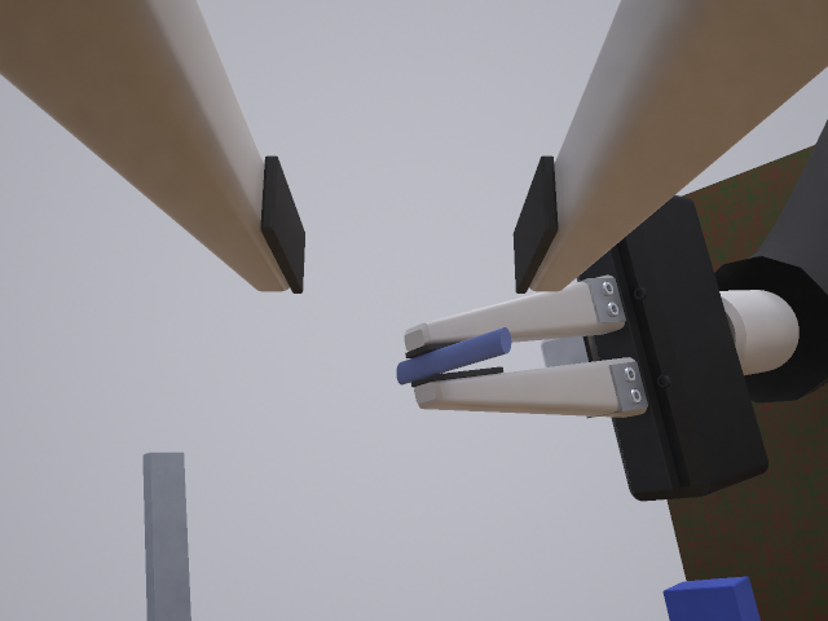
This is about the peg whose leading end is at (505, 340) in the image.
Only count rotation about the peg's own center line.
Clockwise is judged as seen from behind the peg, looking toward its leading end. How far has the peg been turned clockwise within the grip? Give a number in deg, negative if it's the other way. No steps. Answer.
-17
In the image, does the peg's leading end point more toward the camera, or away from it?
toward
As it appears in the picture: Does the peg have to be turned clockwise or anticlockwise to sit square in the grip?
anticlockwise
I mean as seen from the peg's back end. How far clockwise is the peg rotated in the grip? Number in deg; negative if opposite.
-17
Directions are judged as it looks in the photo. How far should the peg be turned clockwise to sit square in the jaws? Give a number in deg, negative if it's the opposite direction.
-17
